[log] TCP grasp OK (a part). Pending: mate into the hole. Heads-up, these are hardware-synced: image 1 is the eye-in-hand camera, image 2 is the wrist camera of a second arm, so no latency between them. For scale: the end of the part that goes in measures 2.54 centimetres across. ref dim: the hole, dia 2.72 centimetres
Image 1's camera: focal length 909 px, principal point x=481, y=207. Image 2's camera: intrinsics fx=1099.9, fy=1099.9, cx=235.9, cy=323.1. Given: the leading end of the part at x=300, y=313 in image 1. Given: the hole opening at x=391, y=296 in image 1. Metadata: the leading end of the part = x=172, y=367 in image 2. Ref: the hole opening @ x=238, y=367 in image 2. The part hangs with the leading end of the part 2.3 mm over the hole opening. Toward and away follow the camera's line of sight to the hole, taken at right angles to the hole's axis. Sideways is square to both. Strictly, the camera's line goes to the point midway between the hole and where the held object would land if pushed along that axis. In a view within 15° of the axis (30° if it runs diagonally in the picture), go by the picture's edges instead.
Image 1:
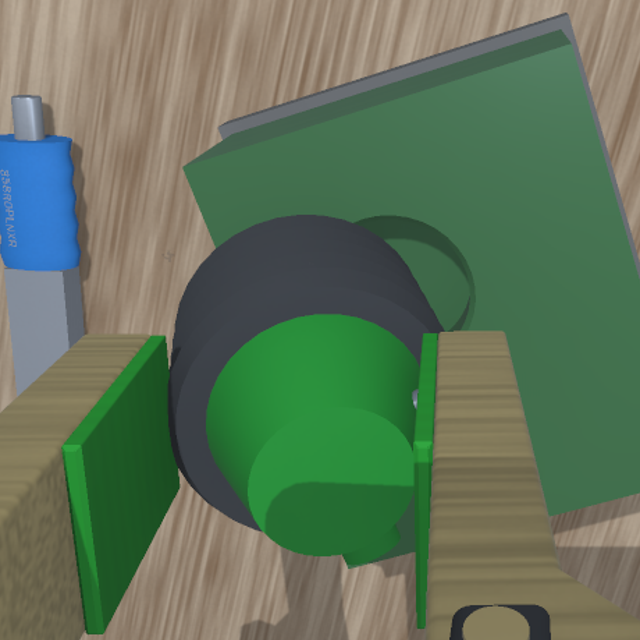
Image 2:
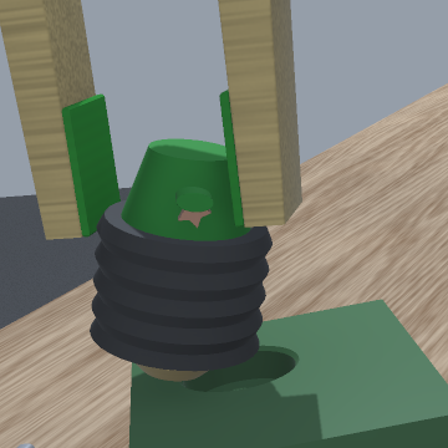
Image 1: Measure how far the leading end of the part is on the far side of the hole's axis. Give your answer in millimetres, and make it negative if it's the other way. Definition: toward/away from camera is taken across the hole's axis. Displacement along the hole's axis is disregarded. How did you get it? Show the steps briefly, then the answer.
Image 1: leading end at x=300, y=313, hole at x=391, y=296
Image 2: leading end at x=172, y=367, hole at x=238, y=367
Let g be the gap along the axis, d the offset away from image 1's camera, and s the offset to the right in image 1
s ≈ -13.0 mm
In image 1 it looks 7.5 mm out along the axis: 0.38 g + 0.92 d + 0.1 s = 7.5
In image 2 it looks 2.9 mm out along the axis: 0.94 g - 0.25 d - 0.22 s = 2.9
Solving: g = 2.3 mm, d = 8.6 mm
Answer: +8.6

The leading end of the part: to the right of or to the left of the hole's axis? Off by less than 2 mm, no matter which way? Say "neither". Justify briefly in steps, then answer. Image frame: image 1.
Leading end at x=300, y=313, hole at x=391, y=296
Gap along the axis ≈ 2.3 mm
Pushed straight in, it lands at x=302, y=308
Its miss has a component of 75.6 px left
Scale that way ≈ 5.8 px/mm
Offset = 75.6 / 5.8 = 13.0 mm
Answer: Left

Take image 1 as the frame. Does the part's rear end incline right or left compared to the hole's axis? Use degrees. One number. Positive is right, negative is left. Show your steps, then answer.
Leading end at x=300, y=313
50 mm back along its center line: x=331, y=470
If it were straight, that would be at x=208, y=475
The difference has a component of 109.8 px right
At about 8.42 px/mm, that's 109.8 / 8.42 = 13.0 mm
Its rear end leans asin(13.0 / 50) = 15° that way, so its leading end points left
Answer: +15
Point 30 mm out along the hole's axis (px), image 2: x=216, y=246
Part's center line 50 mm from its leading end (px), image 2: x=191, y=162
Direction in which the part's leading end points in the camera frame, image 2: [-0.11, 0.92, 0.37]
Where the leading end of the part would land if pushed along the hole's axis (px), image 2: x=173, y=376
